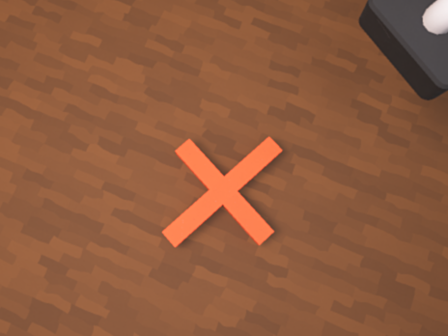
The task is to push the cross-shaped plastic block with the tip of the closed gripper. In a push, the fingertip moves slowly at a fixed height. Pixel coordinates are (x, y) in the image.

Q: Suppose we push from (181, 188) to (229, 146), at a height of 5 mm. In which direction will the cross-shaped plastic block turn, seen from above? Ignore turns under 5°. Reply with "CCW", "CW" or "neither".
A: CW
